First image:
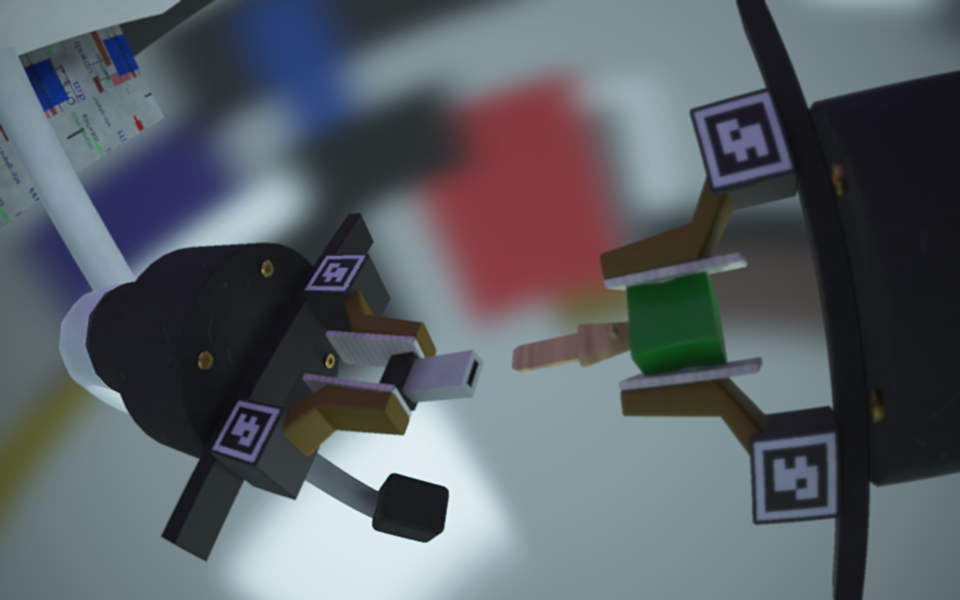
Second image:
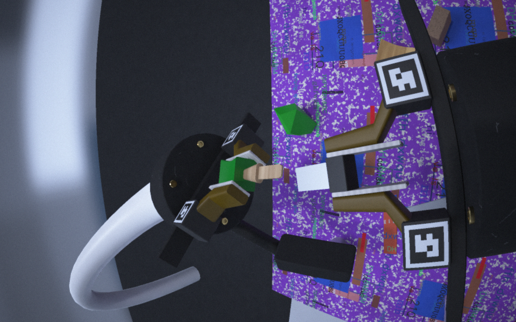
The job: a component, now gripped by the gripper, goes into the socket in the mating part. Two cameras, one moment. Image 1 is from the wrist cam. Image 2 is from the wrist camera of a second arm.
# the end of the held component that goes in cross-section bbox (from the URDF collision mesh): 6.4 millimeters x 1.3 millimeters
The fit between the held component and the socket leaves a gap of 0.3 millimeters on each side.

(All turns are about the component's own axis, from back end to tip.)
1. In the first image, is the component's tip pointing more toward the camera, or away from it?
Away
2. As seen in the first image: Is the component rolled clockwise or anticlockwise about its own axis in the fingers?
Clockwise
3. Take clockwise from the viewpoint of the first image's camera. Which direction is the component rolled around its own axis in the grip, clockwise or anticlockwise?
Clockwise
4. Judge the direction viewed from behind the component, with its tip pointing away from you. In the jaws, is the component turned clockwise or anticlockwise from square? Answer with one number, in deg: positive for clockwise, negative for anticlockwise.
29
